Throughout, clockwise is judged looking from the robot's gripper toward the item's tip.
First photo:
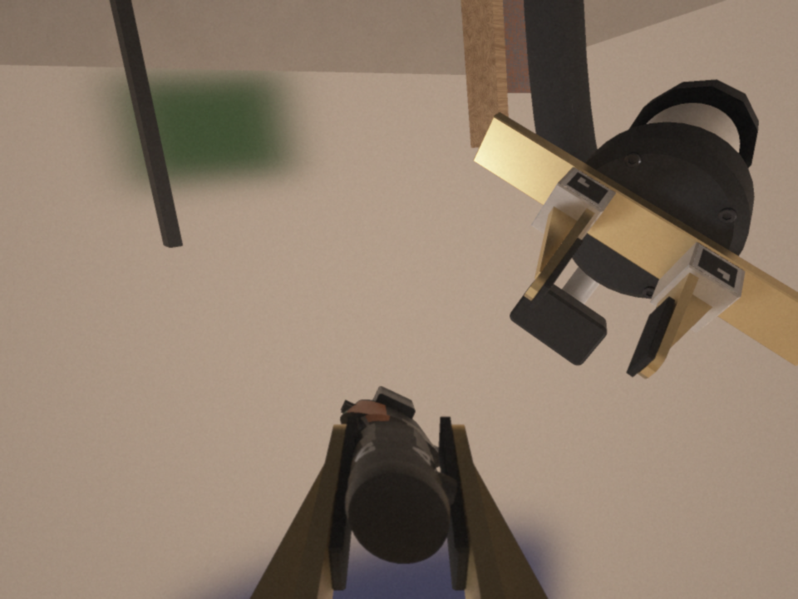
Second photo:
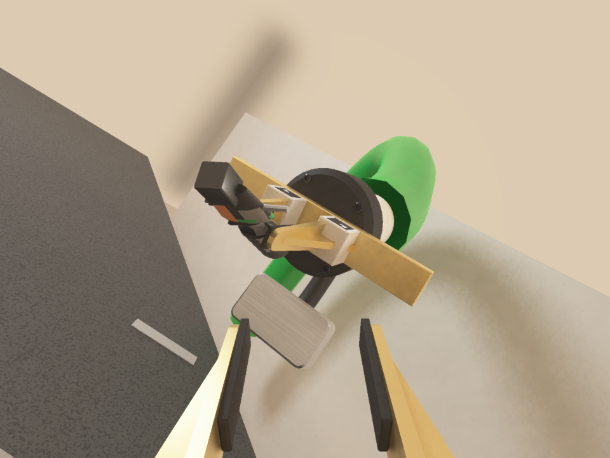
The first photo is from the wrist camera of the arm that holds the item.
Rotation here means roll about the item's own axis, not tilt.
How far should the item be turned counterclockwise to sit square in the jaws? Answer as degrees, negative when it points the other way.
25

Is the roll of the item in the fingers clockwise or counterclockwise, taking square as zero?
clockwise
